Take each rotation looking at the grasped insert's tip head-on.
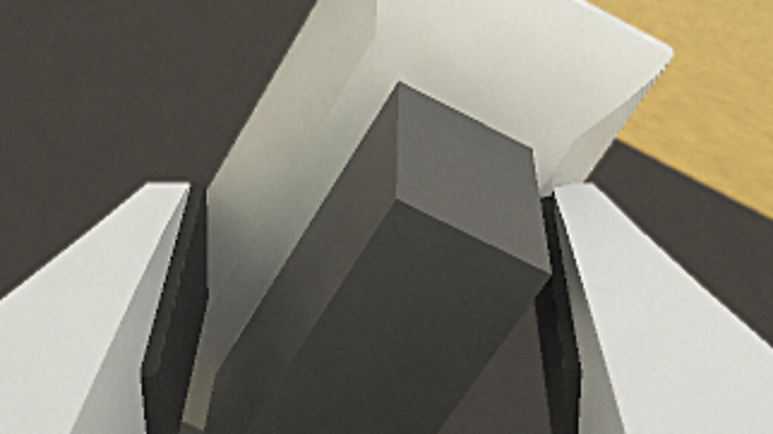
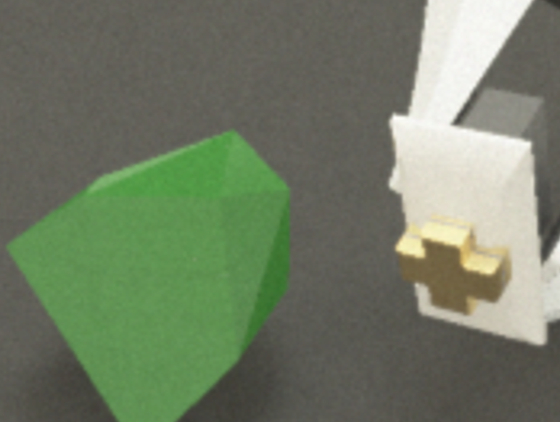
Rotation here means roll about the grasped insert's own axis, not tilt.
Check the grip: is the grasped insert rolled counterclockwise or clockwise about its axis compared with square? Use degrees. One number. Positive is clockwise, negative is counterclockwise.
-29
